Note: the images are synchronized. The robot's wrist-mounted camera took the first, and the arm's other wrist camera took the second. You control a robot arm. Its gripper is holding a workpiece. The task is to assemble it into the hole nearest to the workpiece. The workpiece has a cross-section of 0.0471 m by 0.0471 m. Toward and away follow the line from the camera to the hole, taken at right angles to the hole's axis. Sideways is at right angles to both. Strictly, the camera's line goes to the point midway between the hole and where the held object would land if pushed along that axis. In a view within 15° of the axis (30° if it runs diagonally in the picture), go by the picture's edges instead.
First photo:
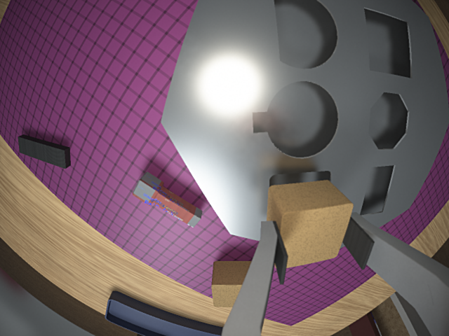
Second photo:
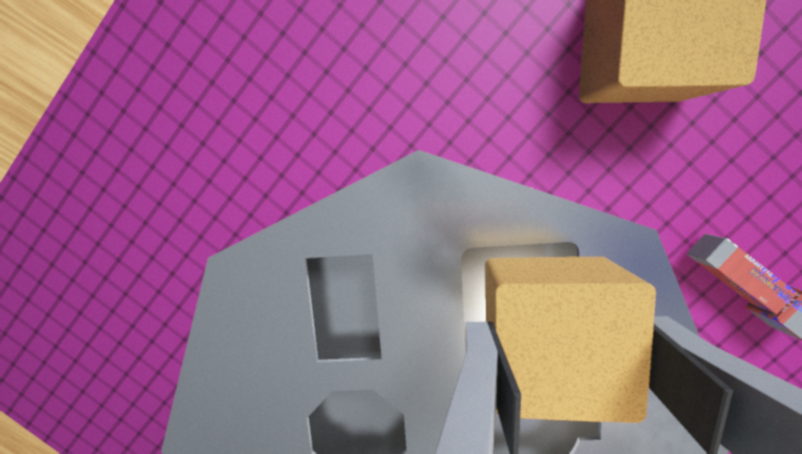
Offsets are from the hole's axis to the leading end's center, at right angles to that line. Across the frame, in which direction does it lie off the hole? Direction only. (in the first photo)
left
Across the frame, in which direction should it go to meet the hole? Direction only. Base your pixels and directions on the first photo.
right
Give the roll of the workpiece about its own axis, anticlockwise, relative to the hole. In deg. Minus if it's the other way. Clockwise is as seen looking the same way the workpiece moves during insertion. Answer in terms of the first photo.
-1
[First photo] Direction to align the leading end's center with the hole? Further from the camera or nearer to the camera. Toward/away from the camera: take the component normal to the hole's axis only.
further
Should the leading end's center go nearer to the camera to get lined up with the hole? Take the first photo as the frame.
no
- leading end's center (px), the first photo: (297, 211)
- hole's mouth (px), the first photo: (299, 201)
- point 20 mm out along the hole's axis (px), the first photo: (307, 216)
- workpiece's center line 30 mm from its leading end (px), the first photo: (313, 237)
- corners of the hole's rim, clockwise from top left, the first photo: (269, 175), (332, 170), (323, 222), (267, 229)
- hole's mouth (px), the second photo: (520, 300)
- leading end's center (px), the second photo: (544, 313)
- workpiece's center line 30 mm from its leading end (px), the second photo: (569, 351)
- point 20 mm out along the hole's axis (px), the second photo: (535, 319)
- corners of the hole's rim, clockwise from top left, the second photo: (460, 248), (579, 241), (578, 350), (465, 355)
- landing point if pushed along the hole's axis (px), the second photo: (533, 301)
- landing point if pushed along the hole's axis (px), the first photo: (293, 201)
